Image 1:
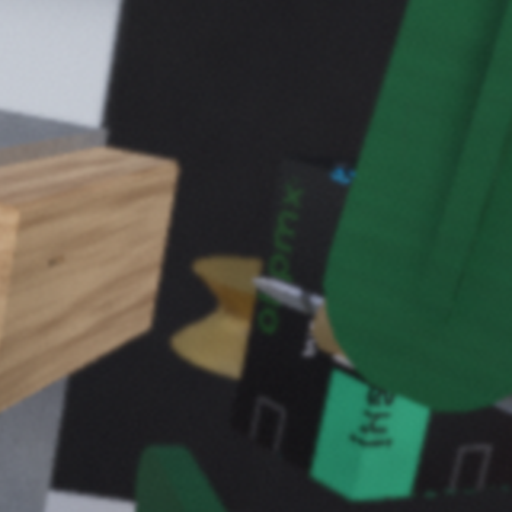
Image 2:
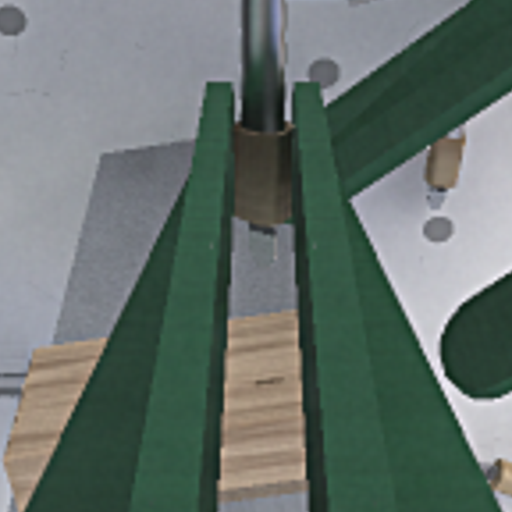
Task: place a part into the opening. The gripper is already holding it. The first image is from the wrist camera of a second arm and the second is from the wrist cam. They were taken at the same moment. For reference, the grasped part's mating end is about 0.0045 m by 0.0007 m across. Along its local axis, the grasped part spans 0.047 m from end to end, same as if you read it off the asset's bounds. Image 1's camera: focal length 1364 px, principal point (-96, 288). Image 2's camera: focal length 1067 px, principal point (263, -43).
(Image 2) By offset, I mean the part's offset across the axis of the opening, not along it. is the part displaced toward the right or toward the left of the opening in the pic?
toward the right
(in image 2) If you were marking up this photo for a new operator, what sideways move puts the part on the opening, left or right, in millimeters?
Left, 2.7 mm
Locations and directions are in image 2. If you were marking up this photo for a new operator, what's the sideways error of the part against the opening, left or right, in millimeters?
Right, 2.7 mm
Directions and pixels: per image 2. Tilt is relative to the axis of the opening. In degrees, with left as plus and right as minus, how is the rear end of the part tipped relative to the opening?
-10.4°
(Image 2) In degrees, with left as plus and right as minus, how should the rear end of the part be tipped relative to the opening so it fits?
+10.4°
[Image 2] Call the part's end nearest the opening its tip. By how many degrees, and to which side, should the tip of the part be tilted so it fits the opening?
10.4° to the right
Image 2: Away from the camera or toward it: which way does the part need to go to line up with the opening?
away
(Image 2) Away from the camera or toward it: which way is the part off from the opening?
toward
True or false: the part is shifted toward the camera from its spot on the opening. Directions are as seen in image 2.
True
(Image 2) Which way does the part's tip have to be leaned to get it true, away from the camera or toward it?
Away
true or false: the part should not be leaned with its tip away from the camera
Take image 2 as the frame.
false
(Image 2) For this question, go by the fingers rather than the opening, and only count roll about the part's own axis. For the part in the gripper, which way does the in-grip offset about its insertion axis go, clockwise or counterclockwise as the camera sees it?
clockwise
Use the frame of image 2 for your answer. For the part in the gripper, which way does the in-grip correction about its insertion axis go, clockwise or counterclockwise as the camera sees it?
counterclockwise
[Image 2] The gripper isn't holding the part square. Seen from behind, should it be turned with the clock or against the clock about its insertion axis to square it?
It should be turned against the clock.
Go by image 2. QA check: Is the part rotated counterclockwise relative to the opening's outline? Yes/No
No
